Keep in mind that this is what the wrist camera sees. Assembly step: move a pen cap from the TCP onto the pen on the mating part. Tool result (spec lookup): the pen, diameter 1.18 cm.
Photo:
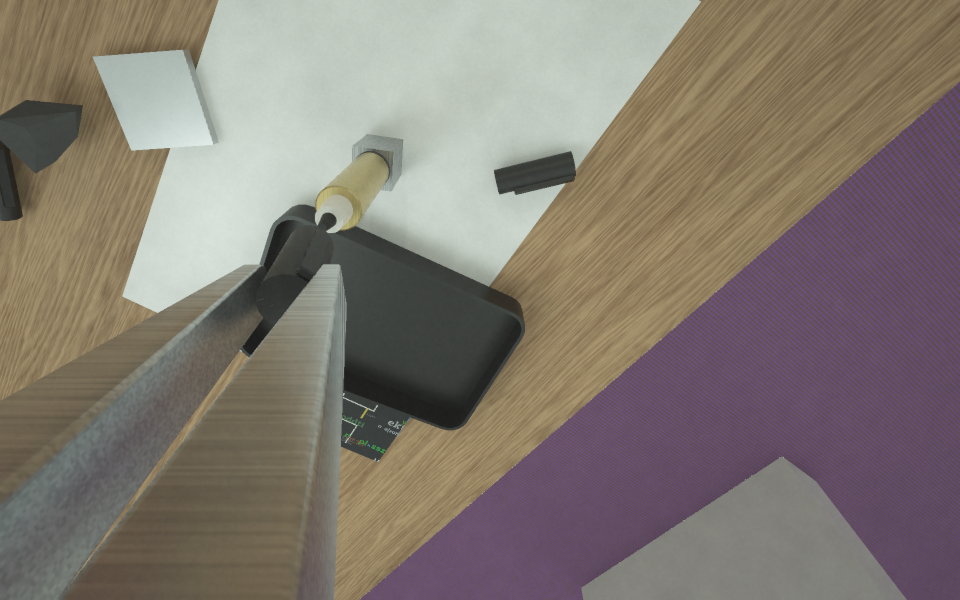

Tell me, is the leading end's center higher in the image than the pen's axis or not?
no

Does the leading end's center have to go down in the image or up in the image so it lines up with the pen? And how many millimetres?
1.8 mm up

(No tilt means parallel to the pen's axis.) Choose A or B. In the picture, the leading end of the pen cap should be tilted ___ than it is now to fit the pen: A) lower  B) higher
B

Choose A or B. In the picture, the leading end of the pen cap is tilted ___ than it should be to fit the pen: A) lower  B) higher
A

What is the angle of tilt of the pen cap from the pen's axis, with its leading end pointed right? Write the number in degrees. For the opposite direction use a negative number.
-11

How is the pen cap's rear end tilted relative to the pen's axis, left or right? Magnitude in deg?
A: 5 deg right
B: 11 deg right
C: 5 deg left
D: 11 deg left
B

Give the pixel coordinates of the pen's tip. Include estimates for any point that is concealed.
(321, 228)

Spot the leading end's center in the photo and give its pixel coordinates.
(311, 246)

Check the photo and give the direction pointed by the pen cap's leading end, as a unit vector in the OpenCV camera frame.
[-0.19, -0.40, 0.89]

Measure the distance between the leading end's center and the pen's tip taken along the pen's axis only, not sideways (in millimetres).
13.0

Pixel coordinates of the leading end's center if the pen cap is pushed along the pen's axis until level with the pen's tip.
(322, 232)
